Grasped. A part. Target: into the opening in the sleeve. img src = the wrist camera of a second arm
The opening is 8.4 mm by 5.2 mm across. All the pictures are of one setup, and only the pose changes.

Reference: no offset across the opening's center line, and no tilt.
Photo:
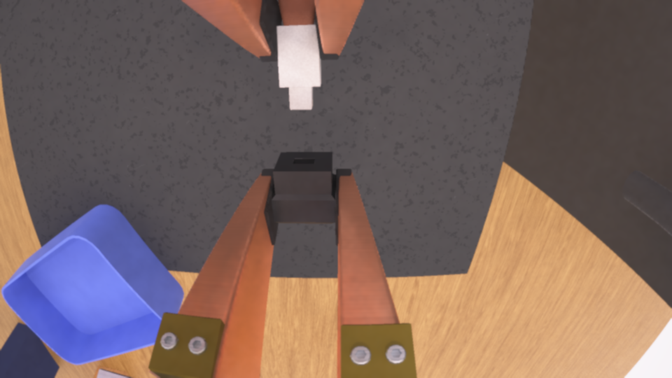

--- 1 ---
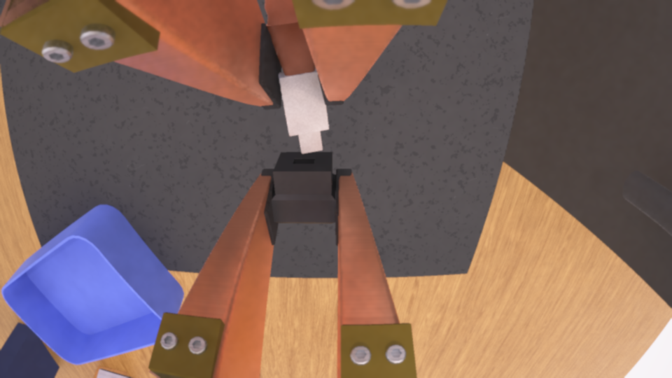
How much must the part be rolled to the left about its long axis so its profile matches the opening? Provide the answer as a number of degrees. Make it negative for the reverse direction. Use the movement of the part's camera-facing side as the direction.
11

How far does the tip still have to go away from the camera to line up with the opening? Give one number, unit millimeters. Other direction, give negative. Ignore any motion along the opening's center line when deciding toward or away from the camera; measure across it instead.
2.8

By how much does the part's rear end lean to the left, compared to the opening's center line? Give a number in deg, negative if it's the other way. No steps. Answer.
6

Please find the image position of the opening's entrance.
(304, 161)

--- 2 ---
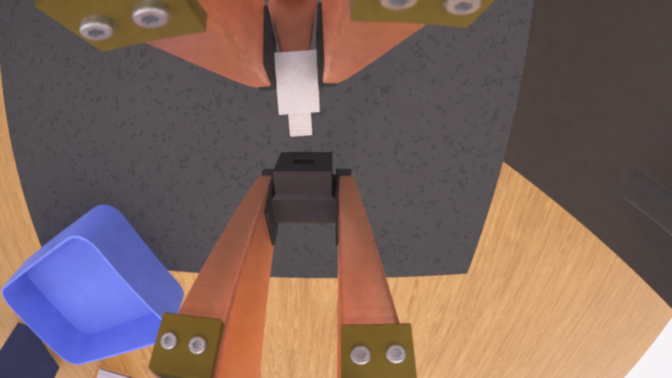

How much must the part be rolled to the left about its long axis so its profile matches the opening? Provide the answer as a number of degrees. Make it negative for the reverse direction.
6

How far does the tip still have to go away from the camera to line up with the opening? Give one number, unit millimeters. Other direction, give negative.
3.6

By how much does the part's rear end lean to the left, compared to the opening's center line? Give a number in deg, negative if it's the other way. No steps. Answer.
2

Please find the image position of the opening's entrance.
(304, 161)

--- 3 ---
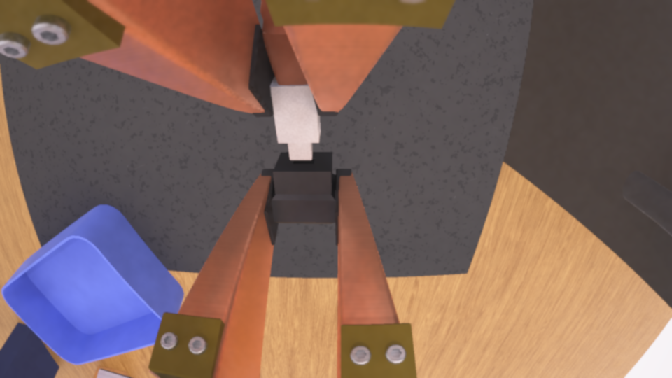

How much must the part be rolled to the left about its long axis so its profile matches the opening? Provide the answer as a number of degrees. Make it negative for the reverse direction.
-1

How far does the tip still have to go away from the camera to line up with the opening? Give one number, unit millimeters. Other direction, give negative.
6.9

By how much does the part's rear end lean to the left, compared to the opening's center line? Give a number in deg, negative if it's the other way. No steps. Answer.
2

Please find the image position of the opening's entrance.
(304, 161)

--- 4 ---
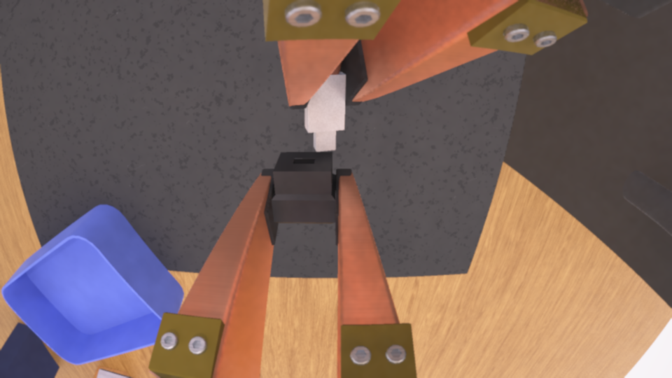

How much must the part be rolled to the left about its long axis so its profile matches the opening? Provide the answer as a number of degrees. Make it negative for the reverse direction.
16

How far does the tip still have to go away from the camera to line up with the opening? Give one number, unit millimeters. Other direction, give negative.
-5.0

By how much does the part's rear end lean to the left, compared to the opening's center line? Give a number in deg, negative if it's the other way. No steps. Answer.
-1

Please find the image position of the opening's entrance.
(304, 161)

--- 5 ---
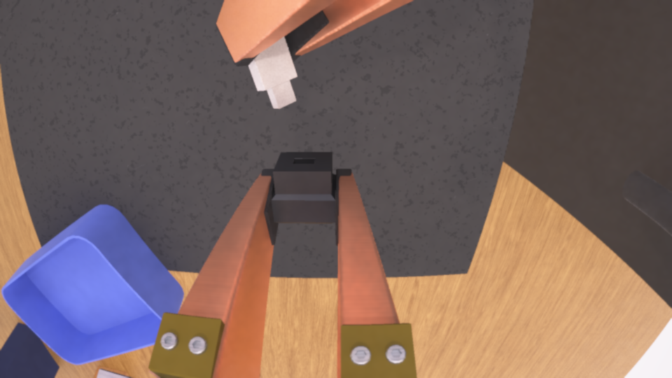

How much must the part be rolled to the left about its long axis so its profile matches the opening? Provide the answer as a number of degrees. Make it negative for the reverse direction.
39

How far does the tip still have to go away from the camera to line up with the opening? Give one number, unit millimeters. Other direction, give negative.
-4.9

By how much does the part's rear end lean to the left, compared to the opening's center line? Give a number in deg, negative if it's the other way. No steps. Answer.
16

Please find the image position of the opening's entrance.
(304, 161)
